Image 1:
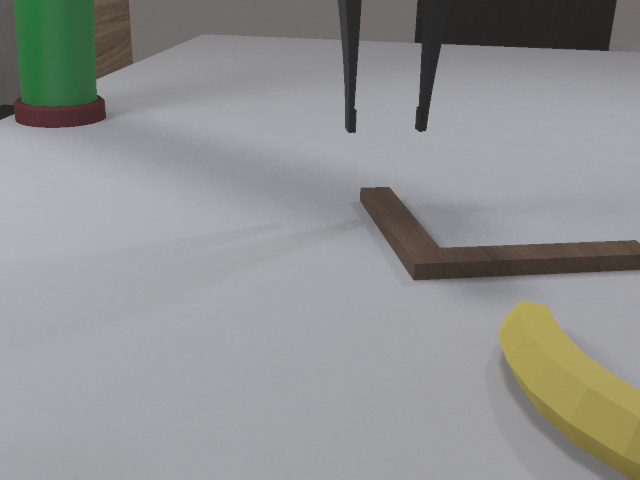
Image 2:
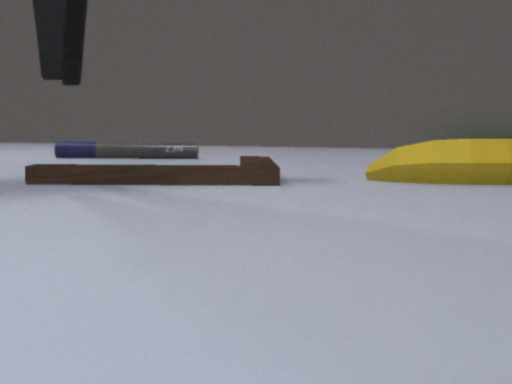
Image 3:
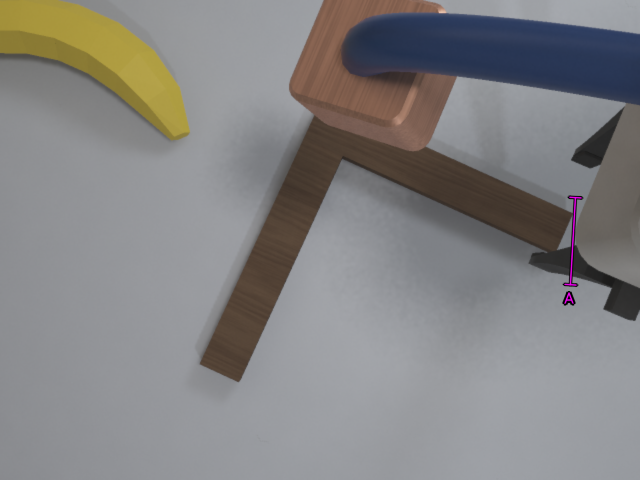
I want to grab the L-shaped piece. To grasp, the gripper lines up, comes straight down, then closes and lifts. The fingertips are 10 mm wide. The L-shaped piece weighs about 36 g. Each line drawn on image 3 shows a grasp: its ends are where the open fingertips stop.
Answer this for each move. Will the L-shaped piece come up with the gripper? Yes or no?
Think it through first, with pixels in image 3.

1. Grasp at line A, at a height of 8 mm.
Open fingertips: (570, 284) and (575, 197)
Way in: clear.
The fingers overlap it by 3 mm from their tips.
They only catch its edge, so the first finger pushes it aside.
Answer: No
